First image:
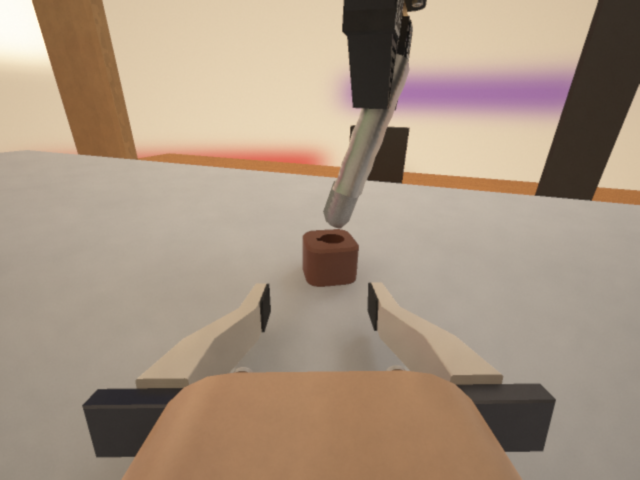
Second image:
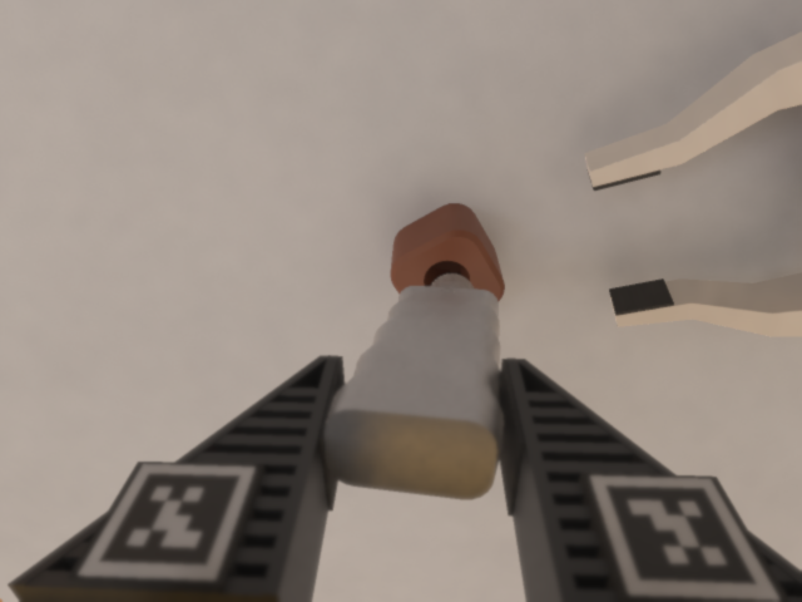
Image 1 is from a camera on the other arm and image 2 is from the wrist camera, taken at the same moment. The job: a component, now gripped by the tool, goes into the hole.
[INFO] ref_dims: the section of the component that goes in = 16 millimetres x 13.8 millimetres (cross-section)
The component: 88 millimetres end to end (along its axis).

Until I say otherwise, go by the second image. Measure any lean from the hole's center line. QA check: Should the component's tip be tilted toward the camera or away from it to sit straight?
The tip should be tilted 17° toward the camera.
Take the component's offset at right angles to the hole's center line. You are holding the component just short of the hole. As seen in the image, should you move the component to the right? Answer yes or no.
No
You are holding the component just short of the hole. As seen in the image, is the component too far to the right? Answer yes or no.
Yes
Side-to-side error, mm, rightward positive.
1.6 mm
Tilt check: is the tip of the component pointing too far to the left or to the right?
right
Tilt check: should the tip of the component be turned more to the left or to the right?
left
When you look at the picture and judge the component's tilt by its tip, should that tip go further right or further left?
The tip should go further left.
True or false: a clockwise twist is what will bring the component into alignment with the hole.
False
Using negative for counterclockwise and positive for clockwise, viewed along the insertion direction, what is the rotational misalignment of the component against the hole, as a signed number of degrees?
+31°
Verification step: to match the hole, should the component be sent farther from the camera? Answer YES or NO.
YES
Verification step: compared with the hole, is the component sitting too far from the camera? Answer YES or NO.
NO
